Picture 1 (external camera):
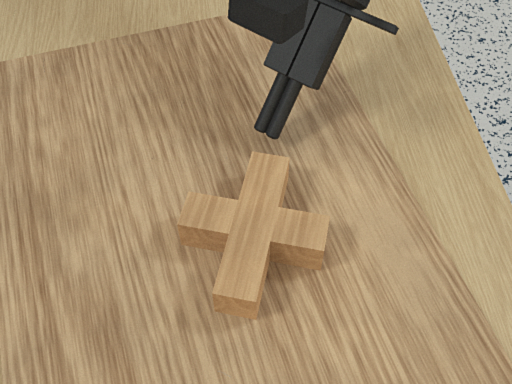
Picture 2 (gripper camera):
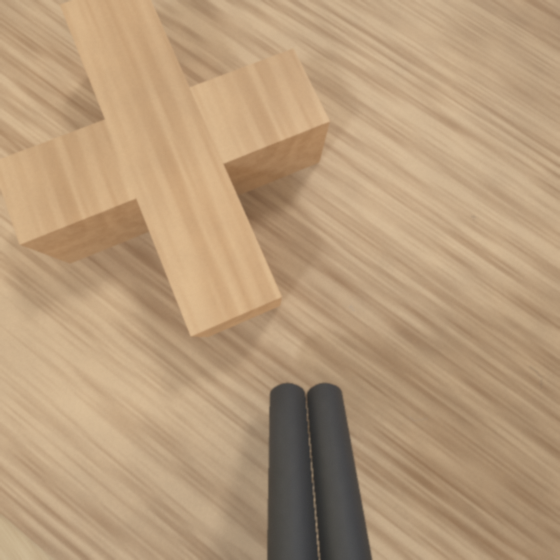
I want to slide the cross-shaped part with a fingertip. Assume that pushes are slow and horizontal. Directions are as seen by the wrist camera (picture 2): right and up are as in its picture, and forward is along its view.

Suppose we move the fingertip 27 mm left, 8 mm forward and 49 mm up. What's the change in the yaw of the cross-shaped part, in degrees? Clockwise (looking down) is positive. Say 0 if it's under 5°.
0
